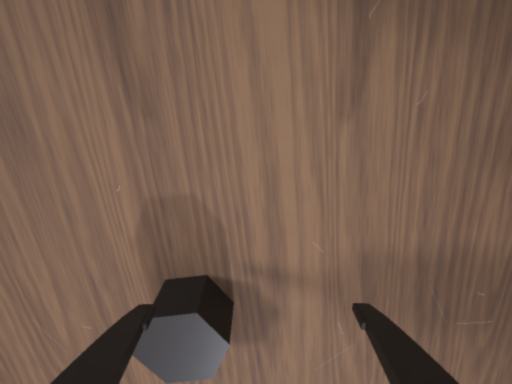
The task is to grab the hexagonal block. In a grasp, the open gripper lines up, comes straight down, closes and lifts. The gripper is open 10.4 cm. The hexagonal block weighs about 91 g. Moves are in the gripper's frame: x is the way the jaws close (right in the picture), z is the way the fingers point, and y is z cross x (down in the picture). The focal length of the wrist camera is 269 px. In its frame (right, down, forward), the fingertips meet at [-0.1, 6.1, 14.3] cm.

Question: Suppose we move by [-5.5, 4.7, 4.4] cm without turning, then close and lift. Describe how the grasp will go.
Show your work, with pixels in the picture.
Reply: Open fingertips: [110, 315] and [250, 315]
Their height above the table: 1.0 cm
Way in: clear.
The fingers overlap it by 2.9 cm from their tips.
Width at the pads: 6.0 cm
Once gripped, the pads press on it about 20° from head-on.
Weight: about 91 g
Center of mass: [187, 326], 0.1 cm horizontally from the middle of where it's gripped
The pads can hold that.
Answer: It's held firmly, and lifts cleanly.
